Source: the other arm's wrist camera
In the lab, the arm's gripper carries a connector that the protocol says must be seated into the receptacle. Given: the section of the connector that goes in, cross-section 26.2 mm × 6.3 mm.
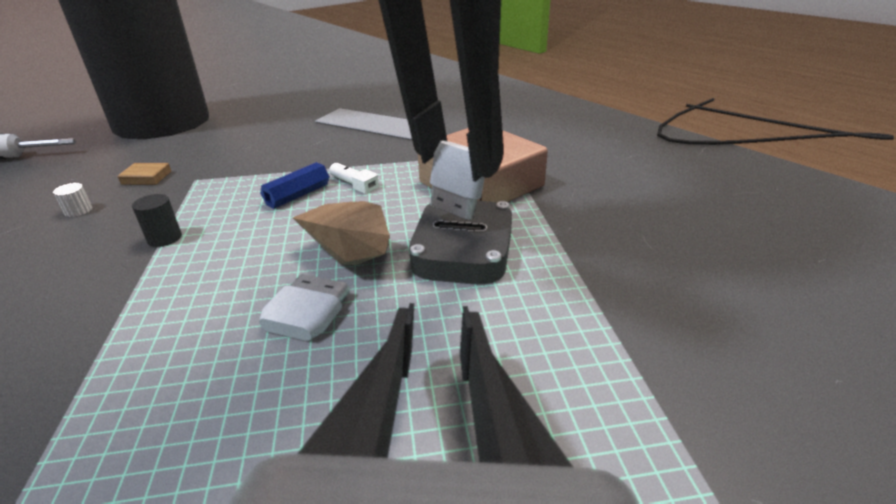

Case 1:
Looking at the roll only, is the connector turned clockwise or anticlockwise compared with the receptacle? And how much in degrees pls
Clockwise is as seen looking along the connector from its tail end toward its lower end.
Clockwise, 31 degrees
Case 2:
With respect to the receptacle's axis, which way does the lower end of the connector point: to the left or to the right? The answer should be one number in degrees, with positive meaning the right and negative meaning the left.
-10
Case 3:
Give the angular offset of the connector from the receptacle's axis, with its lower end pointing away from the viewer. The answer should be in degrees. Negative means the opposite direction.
-13
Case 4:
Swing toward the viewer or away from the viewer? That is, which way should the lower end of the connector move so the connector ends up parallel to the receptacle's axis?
Away
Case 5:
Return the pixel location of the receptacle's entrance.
x=459, y=225
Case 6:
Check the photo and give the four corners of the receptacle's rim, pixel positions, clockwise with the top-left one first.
x=435, y=220, x=486, y=224, x=485, y=231, x=432, y=227
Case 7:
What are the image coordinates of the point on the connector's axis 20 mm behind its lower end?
x=457, y=171
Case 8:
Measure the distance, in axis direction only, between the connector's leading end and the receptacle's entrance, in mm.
8 mm
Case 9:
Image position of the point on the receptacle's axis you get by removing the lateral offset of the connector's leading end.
x=459, y=211
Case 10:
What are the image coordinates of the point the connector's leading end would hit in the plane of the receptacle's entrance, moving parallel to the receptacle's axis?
x=451, y=225
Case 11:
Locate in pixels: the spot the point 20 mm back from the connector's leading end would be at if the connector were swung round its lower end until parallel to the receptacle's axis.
x=450, y=174
